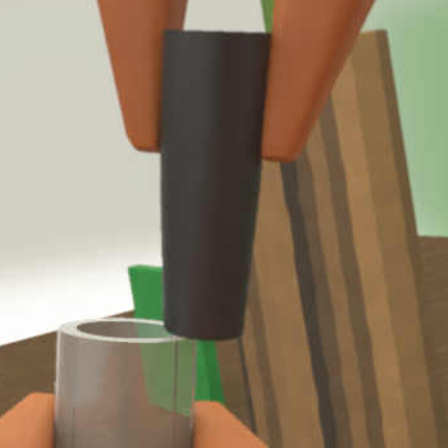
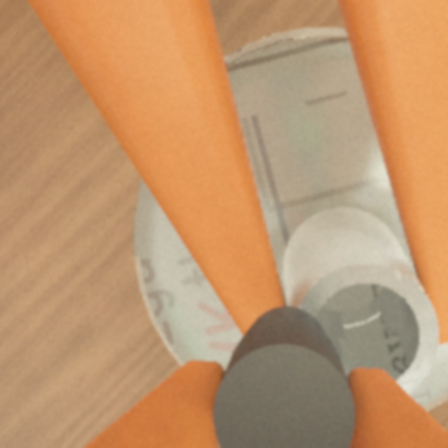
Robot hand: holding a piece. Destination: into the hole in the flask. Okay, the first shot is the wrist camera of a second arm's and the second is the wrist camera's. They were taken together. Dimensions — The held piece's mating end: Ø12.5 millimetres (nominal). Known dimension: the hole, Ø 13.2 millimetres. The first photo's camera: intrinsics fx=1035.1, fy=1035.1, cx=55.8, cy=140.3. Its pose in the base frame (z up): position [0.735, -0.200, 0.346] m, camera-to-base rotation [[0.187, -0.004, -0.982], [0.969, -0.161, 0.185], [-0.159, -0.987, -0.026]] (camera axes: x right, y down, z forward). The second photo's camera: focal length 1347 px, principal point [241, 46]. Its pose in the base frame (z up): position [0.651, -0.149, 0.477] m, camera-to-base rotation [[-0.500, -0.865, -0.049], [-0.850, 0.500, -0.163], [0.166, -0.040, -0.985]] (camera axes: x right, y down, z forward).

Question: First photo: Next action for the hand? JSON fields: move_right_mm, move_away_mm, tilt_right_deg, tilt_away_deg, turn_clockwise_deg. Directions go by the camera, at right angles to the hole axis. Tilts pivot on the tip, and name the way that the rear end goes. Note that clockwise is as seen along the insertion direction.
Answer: {"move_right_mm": -9.7, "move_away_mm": 1.0, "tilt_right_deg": -1, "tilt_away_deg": 7, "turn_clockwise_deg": 0}
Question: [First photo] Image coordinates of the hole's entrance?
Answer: [126, 329]
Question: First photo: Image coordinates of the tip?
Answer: [203, 329]
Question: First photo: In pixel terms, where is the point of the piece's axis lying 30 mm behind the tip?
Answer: [214, 92]
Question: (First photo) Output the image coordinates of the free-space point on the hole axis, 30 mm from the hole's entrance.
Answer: [134, 96]
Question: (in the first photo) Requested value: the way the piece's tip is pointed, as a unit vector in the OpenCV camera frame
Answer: [-0.03, 0.99, 0.11]
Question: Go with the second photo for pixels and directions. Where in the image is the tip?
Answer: [286, 348]
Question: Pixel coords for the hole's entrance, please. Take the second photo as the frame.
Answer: [365, 336]
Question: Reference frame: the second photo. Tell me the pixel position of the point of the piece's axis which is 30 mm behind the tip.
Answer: [284, 399]
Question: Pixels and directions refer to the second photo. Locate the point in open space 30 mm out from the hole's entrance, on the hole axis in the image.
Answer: [392, 419]
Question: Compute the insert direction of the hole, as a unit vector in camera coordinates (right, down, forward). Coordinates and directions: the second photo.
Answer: [0.00, -0.06, 1.00]
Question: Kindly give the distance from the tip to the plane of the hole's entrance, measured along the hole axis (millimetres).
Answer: 0.7 mm
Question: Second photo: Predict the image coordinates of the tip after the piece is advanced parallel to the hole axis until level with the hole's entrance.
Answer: [286, 346]
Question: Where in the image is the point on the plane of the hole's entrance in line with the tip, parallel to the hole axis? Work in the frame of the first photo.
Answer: [202, 334]
